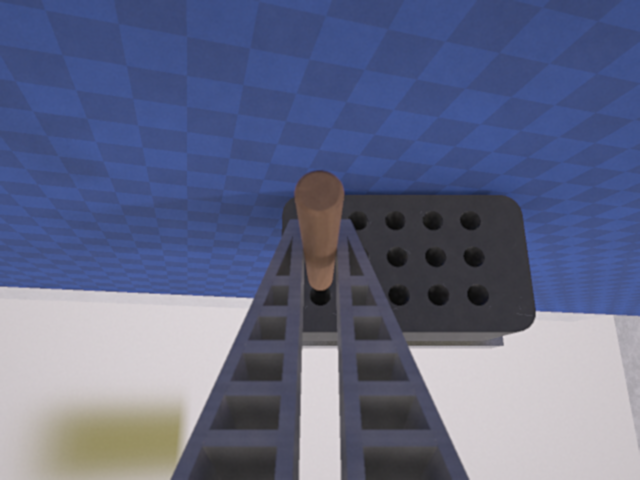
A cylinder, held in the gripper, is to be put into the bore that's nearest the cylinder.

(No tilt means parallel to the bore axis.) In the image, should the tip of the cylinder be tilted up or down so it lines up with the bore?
down

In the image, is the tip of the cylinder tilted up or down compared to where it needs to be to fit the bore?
up
